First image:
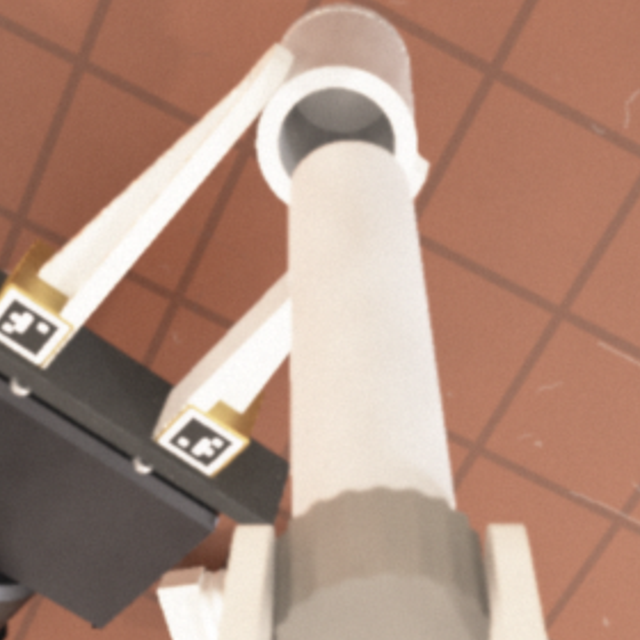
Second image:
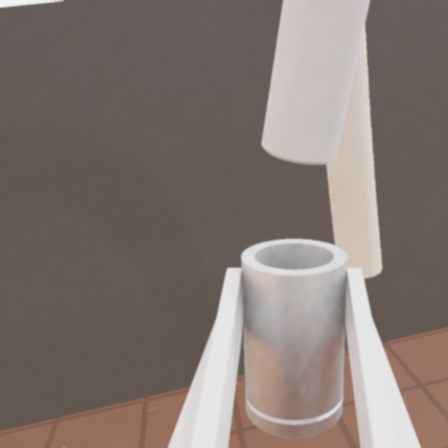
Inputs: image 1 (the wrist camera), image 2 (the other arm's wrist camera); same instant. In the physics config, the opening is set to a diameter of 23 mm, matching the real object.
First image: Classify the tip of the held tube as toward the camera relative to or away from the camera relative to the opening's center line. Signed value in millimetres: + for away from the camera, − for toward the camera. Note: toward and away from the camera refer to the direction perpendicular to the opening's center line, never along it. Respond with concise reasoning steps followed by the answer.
The first image: leading end at [349, 192], opening at [336, 146]
The second image: leading end at [298, 153], opening at [294, 255]
Let g be the gap along the axis, d the offset away from the first image's camera, and s the offset to the right in the first image
s ≈ 2.8 mm
In the first image it looks 7.4 mm out along the axis: 0.32 g + 0.95 d - 0.02 s = 7.4
In the second image it looks 28.3 mm out along the axis: 0.94 g - 0.28 d + 0.19 s = 28.3
Solving: g = 29.0 mm, d = -1.9 mm
=> -1.9

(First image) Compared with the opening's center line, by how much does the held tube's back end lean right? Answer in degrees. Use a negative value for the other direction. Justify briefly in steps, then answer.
Leading end at [349, 192]
50 mm back along its center line: [363, 382]
If it were straight, that would be at [343, 322]
The difference has a component of 24.9 px right
At about 7.12 px/mm, that's 24.9 / 7.12 = 3.5 mm
Its back end leans asin(3.5 / 50) = 4° that way, so its leading end points left
=> 4

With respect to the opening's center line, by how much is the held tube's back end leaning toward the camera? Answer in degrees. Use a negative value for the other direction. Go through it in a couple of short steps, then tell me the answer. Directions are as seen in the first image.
If it were straight, the held tube would be seen about 21° from end-on
It's seen about 32° from end-on
Its back end leans 32 - 21 = 11° away from the camera, so its leading end points toward the camera
=> -11

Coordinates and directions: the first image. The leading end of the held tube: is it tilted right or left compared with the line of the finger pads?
Left
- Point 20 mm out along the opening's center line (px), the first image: [333, 183]
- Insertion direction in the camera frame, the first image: [0.00, -0.52, 0.86]
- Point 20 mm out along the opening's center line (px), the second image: [294, 187]
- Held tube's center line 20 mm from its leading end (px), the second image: [311, 80]
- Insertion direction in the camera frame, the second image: [0.00, 0.96, 0.29]
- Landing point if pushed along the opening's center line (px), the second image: [298, 251]
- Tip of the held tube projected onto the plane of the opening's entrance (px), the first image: [352, 137]

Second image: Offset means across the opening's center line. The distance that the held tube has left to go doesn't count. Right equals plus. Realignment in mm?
-1.2 mm

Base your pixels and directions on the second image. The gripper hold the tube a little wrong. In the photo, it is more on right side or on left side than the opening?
Right side
